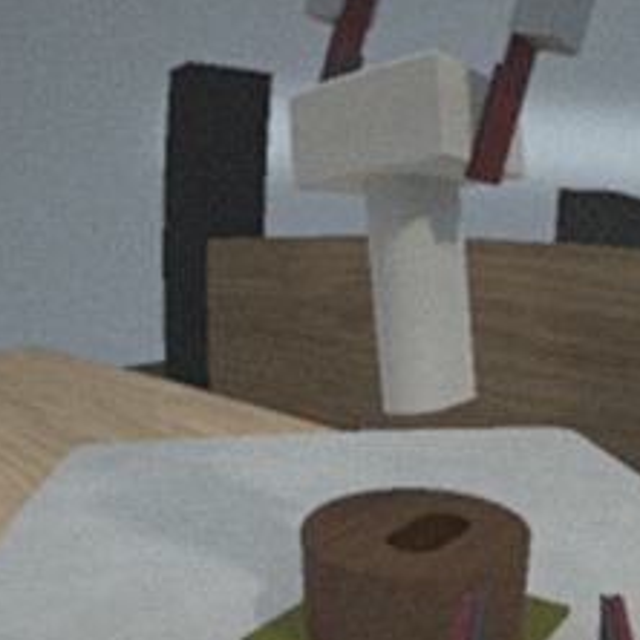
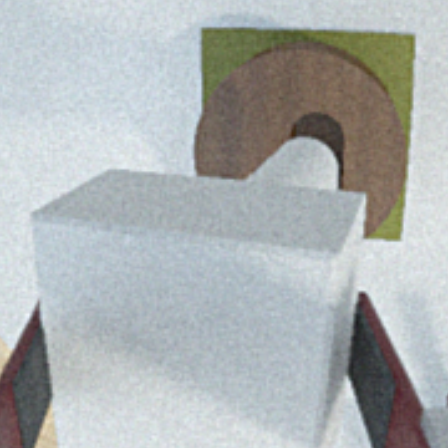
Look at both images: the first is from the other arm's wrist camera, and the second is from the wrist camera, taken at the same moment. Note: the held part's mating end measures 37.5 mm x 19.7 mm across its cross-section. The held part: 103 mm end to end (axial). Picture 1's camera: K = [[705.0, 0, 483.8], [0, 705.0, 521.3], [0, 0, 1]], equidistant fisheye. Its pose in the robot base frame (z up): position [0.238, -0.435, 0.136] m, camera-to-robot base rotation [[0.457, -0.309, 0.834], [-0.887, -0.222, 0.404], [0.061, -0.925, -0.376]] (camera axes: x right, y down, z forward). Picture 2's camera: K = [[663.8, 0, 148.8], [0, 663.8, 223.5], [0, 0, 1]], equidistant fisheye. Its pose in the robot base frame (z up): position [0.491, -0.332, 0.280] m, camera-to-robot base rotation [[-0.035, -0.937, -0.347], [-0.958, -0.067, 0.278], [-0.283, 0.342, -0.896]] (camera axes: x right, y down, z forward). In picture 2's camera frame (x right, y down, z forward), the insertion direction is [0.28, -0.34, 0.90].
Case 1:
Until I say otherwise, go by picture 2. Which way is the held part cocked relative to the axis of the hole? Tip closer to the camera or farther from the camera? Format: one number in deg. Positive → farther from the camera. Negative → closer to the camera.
-1
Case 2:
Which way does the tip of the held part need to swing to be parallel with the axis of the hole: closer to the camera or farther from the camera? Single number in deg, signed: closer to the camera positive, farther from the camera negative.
-1
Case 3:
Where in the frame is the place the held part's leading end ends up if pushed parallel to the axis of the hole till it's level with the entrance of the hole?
(312,161)
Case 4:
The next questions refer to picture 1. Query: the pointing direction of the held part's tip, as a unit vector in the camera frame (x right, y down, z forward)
[0.07, 0.95, 0.31]
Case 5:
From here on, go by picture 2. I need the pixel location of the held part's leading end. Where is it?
(304,198)
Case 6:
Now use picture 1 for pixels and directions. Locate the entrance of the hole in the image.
(429,531)
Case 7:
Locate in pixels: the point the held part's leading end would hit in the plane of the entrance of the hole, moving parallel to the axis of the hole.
(426,530)
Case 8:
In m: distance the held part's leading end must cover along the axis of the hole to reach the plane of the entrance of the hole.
0.044 m
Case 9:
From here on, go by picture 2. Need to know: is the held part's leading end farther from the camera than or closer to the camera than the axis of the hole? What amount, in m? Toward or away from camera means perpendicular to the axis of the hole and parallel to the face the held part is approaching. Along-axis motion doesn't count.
0.000 m
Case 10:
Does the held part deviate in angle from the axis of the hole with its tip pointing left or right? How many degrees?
right, 8°
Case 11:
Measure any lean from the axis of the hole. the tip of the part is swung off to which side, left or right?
right
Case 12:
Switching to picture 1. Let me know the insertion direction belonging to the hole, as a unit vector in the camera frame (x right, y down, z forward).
[-0.06, 0.92, 0.38]
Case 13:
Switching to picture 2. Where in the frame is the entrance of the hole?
(316,162)
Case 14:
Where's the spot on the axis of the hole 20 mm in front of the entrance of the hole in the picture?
(313,178)
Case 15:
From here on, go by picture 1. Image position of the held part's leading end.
(431,403)
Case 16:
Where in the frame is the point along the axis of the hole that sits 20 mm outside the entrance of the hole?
(431,475)
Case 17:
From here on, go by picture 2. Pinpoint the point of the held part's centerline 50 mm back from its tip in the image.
(259,260)
